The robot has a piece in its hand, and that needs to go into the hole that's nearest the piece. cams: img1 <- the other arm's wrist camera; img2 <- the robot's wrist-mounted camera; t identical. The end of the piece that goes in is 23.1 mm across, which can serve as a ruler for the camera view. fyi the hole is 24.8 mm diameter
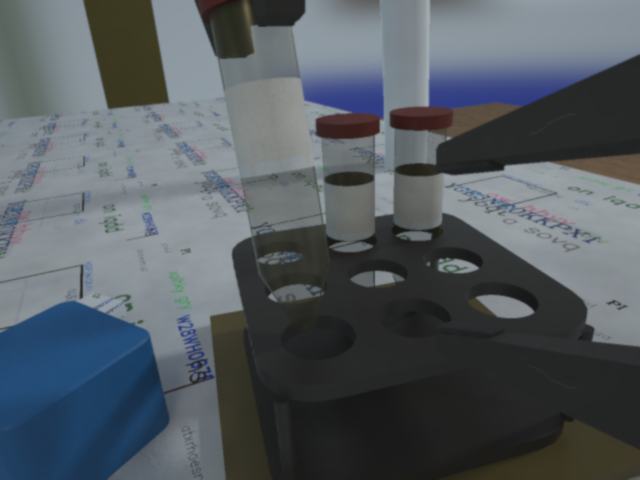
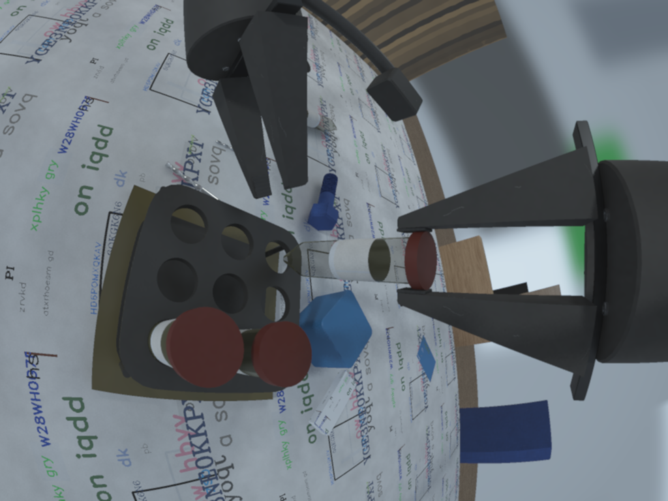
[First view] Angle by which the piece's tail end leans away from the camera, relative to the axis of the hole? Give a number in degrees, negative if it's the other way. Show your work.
If it were straight, the piece would be seen about 56° from end-on
It's seen about 69° from end-on
Its tail end leans 69 - 56 = 13° farther from the camera, so its tip points closer to the camera
Answer: +13
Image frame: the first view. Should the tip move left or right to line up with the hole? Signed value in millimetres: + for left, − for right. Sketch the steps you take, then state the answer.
Tip at [305, 327], hole at [318, 335]
Gap along the axis ≈ 3.3 mm
Pushed straight in, it lands at [305, 335]
Its miss has a component of 12.7 px left
Scale that way ≈ 3.02 px/mm
Offset = 12.7 / 3.02 = 4.2 mm
Answer: -4.2
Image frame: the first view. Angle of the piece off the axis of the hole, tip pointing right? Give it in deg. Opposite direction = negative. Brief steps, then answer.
Tip at [305, 327]
50 mm back along its center line: [278, 175]
If it were straight, that would be at [293, 180]
The difference has a component of 16.4 px left
At about 3.37 px/mm, that's 16.4 / 3.37 = 4.9 mm
Its tail end leans asin(4.9 / 50) = 6° that way, so its tip points right
Answer: +6
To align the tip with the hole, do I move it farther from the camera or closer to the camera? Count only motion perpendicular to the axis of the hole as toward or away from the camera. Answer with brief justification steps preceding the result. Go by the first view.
The first view: tip at [305, 327], hole at [318, 335]
The second view: tip at [286, 258], hole at [279, 256]
Let g be the gap along the axis, d the offset away from the first view's camera, and s the offset to the right in the first view
s ≈ -4.2 mm
In the first view it looks 3.1 mm out along the axis: 0.81 g + 0.58 d + 0.01 s = 3.1
In the second view it looks 3.9 mm out along the axis: 0.65 g - 0.54 d - 0.53 s = 3.9
Solving: g = 3.3 mm, d = 0.8 mm
Answer: Closer
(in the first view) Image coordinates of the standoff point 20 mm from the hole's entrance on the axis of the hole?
[315, 282]
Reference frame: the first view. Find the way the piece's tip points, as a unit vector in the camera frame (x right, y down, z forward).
[0.16, 0.97, 0.19]
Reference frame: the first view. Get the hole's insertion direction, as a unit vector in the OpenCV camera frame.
[0.05, 0.91, 0.41]
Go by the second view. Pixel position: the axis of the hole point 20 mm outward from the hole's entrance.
[297, 248]
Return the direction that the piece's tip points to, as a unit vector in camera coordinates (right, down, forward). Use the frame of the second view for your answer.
[-0.76, 0.00, 0.66]
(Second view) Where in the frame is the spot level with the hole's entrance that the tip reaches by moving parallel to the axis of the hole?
[283, 260]
